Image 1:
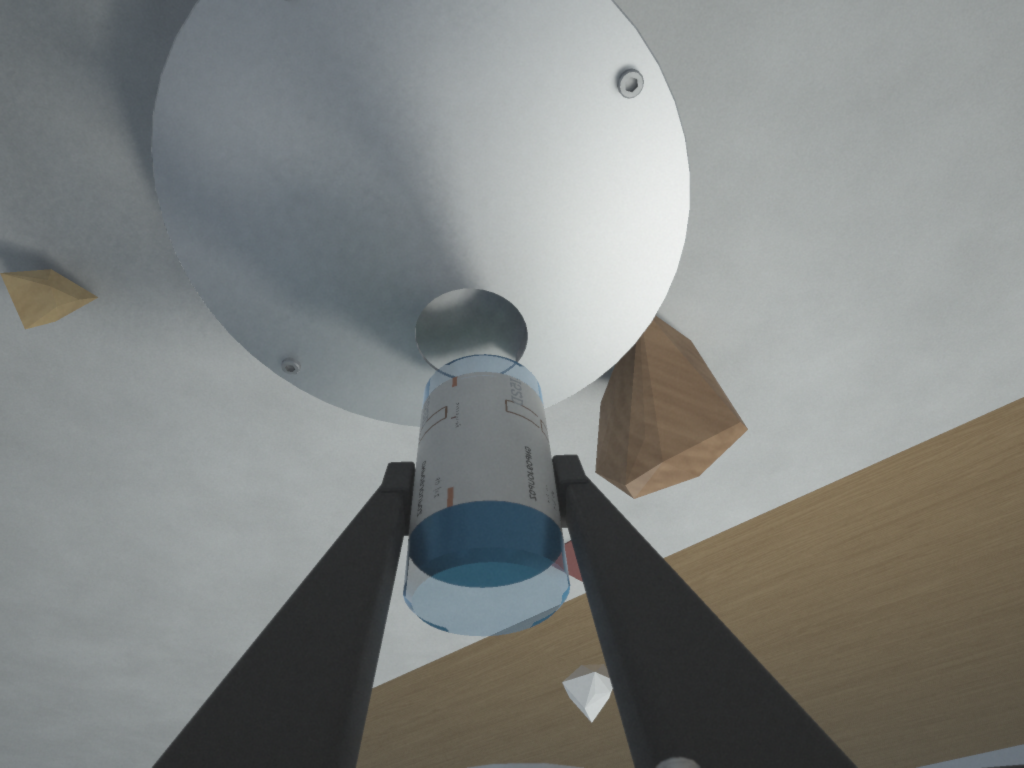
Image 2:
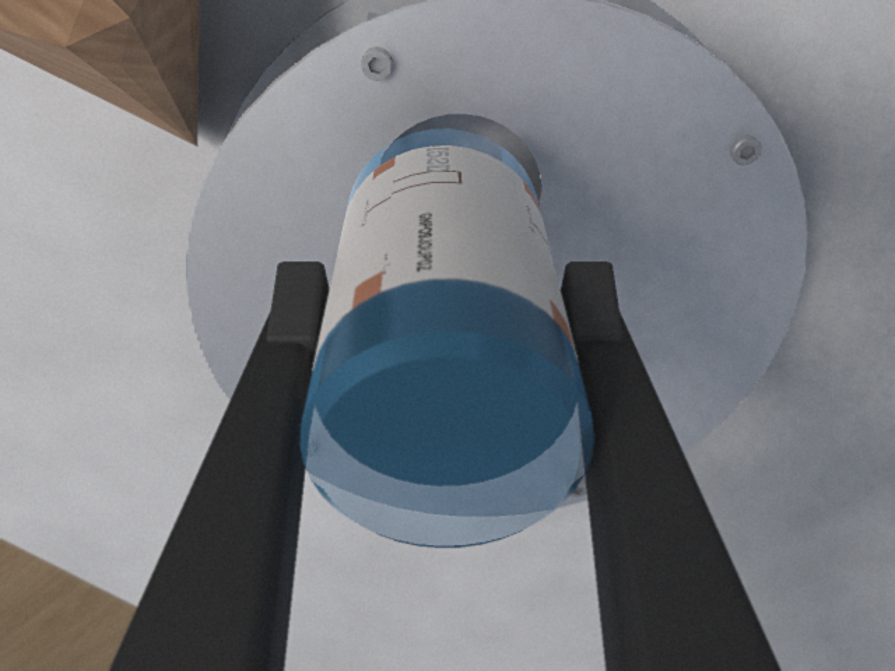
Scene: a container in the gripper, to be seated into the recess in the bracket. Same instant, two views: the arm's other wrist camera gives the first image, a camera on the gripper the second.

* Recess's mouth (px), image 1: [471, 338]
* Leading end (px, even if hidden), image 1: [482, 396]
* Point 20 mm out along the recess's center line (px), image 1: [470, 376]
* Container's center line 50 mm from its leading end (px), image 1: [486, 538]
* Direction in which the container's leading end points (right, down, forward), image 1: [-0.06, -0.65, 0.76]
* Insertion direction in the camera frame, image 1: [-0.03, -0.64, 0.77]
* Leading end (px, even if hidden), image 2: [443, 216]
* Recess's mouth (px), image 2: [457, 196]
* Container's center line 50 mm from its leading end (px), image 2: [446, 380]
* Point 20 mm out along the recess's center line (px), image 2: [461, 241]
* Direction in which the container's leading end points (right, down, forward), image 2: [-0.01, -0.59, 0.81]
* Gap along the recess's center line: 22.1 mm
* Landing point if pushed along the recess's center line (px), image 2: [440, 168]
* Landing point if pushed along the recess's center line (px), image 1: [483, 353]

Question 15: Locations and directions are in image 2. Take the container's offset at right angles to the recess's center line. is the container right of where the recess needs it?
no

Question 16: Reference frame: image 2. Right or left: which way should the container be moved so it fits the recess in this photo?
right

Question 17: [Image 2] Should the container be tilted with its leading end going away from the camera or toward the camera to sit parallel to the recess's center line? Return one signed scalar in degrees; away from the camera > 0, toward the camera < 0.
-1

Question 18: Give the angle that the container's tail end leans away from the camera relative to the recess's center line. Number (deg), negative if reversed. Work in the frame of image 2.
-1

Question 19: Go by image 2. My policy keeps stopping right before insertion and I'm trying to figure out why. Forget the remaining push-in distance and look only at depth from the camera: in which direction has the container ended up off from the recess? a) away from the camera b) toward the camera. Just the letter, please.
b

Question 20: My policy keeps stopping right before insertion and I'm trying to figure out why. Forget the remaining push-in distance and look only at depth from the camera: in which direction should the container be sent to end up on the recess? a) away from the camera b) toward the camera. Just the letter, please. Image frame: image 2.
a
